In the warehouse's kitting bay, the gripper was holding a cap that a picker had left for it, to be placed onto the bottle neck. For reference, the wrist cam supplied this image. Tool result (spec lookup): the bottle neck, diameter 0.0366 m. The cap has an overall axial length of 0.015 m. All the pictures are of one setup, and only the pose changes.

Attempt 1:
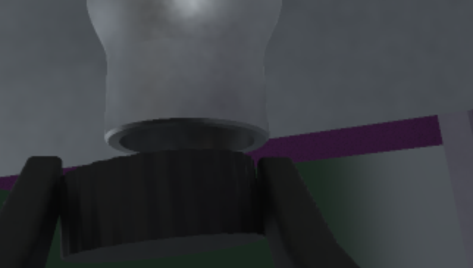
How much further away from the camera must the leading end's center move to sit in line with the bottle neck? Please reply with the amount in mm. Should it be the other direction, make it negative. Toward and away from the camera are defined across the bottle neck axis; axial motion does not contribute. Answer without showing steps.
+1
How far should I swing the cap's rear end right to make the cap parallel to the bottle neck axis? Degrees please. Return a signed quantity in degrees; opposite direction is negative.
-6
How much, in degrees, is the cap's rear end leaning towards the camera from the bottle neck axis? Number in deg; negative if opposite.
0
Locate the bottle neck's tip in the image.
(186,142)
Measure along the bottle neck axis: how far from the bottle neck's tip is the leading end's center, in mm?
7 mm

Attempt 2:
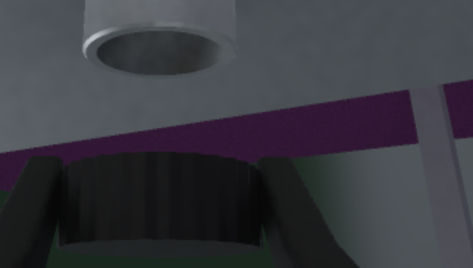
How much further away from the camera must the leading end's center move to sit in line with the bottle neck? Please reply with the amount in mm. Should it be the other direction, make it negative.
0
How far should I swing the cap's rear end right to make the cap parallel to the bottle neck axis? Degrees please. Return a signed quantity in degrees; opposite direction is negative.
0
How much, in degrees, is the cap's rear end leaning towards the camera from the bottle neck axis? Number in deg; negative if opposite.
0
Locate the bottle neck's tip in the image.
(159,55)
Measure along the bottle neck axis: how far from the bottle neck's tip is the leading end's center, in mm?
27 mm

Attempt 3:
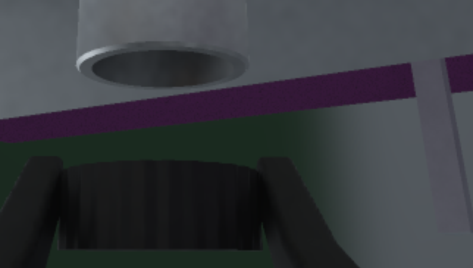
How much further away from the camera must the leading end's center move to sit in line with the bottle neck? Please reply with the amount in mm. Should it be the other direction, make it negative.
-13
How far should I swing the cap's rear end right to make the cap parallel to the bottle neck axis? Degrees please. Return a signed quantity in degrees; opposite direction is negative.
0
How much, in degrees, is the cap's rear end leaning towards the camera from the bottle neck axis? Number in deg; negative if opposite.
0
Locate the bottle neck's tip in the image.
(162,70)
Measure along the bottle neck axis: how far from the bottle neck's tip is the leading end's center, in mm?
19 mm

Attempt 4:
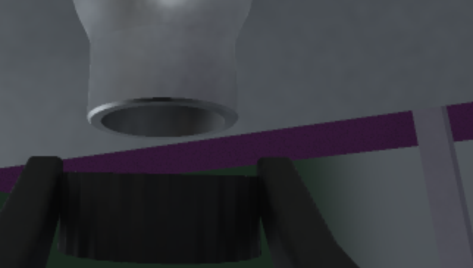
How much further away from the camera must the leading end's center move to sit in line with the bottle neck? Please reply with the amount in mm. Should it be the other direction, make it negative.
+11
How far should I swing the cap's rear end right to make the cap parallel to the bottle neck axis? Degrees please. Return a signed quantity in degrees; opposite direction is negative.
+1
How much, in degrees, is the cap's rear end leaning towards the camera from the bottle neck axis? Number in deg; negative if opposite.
-10
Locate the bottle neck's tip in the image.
(162,122)
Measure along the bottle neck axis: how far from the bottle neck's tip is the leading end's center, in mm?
14 mm

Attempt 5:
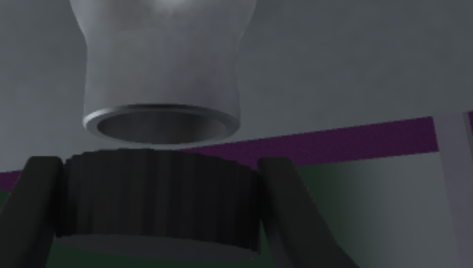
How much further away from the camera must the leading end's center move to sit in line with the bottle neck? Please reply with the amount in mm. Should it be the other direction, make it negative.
+5
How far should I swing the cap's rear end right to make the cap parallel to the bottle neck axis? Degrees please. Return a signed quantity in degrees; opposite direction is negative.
+3
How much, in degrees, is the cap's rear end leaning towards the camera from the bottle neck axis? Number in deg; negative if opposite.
+1
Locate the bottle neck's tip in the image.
(161,129)
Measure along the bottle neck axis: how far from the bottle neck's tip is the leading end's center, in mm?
11 mm

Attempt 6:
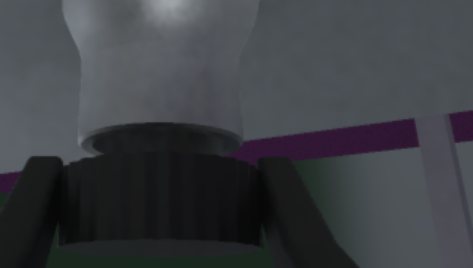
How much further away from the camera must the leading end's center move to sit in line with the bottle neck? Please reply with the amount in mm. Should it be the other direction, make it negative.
0
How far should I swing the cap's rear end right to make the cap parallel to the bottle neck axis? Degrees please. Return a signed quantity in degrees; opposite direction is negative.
0
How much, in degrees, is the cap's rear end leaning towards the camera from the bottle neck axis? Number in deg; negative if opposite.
0
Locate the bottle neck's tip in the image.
(160,147)
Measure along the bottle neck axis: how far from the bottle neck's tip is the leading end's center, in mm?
5 mm
